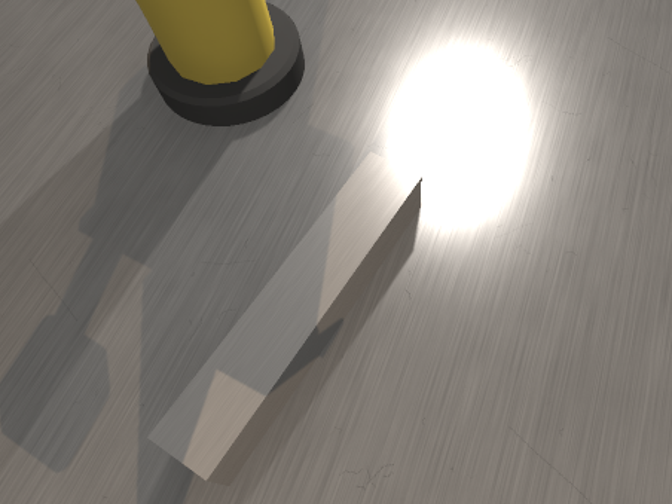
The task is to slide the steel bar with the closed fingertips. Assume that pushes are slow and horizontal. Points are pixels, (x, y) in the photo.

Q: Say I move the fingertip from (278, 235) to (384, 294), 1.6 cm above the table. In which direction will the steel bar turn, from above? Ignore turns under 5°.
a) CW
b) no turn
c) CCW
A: a
